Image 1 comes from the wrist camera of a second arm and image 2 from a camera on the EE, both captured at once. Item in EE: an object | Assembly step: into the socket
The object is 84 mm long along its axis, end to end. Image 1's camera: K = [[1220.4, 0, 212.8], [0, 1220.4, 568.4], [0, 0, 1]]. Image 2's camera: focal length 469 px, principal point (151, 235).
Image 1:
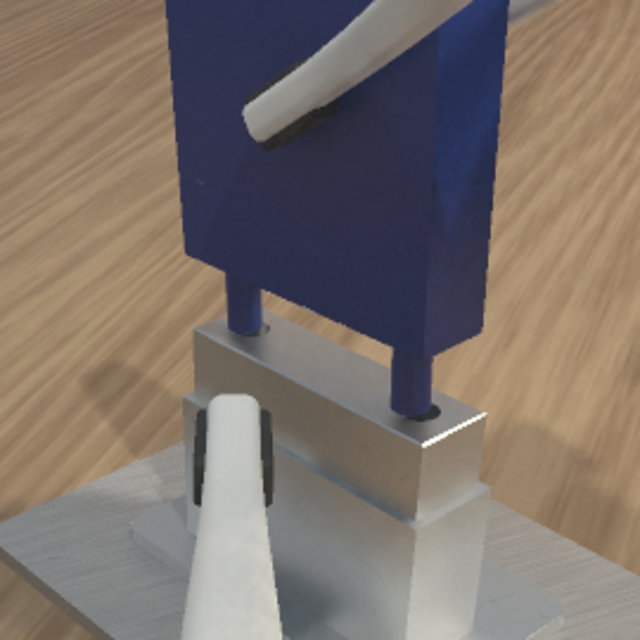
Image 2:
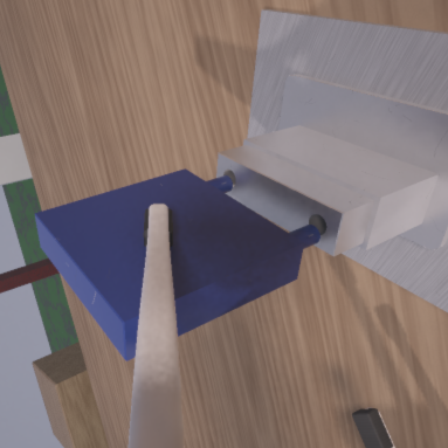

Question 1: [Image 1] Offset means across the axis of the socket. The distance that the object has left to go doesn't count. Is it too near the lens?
Yes
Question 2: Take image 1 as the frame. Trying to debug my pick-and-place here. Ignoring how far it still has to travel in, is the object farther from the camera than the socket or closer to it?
Closer
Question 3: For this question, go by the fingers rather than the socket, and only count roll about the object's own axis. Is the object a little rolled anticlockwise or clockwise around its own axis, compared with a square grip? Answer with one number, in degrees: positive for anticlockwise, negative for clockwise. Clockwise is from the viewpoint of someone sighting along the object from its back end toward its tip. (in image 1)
-1
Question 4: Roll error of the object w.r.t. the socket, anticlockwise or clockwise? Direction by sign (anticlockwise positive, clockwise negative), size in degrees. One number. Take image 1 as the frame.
-1
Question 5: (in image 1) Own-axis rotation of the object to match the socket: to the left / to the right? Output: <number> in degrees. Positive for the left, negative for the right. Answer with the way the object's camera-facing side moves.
-1
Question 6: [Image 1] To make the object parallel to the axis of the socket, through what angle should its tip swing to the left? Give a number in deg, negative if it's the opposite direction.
2
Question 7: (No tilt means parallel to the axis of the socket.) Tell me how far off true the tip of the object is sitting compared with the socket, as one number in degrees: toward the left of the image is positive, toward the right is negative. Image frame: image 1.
-2°
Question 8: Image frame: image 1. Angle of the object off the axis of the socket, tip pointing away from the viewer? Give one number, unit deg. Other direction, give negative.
1
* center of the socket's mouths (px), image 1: (330, 367)
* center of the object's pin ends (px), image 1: (322, 365)
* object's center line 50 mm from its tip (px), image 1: (321, 111)
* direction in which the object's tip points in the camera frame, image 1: [0.06, 0.79, 0.60]
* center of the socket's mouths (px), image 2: (269, 199)
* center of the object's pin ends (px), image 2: (266, 206)
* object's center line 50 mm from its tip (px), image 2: (161, 245)
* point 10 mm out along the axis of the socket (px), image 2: (250, 205)
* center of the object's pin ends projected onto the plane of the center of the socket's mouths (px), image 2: (269, 205)
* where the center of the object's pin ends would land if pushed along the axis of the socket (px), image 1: (322, 371)
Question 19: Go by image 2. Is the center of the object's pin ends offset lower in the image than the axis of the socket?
yes
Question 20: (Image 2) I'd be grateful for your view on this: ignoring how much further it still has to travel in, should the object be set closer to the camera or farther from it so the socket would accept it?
closer
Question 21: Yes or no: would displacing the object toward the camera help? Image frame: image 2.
Yes
